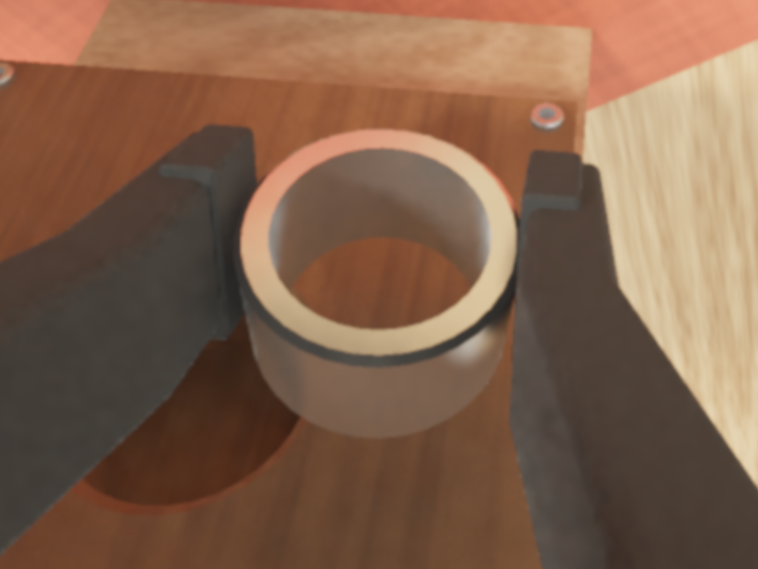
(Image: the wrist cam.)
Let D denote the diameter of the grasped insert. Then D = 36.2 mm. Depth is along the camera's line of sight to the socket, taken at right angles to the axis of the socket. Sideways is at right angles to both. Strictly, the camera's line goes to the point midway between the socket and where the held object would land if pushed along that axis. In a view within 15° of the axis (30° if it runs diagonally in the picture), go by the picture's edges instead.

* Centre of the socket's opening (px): (183, 374)
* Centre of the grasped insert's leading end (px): (381, 317)
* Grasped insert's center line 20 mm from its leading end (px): (381, 238)
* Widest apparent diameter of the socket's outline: 276 px
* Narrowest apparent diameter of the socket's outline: 214 px
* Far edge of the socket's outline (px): (154, 278)
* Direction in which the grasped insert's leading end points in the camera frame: [-0.11, 0.62, 0.78]
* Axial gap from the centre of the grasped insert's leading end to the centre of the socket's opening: 10.8 mm
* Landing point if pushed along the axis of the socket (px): (388, 353)
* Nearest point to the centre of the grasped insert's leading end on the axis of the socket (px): (162, 338)

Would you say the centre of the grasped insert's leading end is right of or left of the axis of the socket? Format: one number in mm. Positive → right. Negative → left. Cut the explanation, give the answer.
28.9

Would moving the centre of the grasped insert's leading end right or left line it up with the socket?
Left

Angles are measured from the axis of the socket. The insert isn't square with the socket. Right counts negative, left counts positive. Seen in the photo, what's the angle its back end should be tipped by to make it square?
5°

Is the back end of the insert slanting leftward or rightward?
It slants rightward.

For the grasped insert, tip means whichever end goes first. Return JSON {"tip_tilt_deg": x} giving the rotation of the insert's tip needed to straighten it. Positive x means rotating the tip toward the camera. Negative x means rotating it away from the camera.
{"tip_tilt_deg": 4}

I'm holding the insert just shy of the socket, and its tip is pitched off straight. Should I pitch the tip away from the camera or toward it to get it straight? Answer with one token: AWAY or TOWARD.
TOWARD
